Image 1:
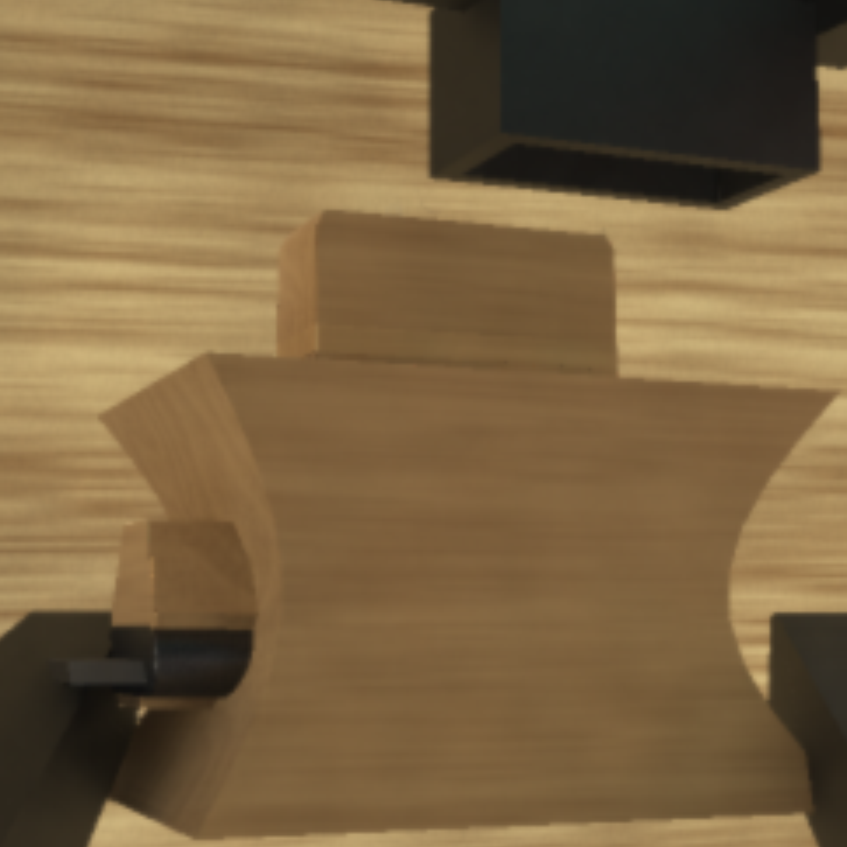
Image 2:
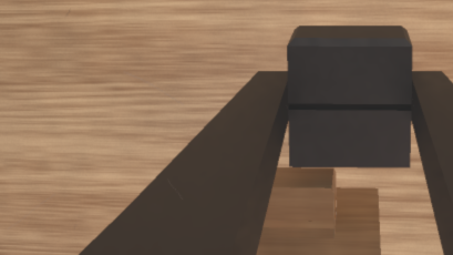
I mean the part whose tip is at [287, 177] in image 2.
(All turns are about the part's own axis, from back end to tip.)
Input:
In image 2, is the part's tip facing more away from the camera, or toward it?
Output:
toward

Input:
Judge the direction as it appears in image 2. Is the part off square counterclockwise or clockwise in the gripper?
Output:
counterclockwise
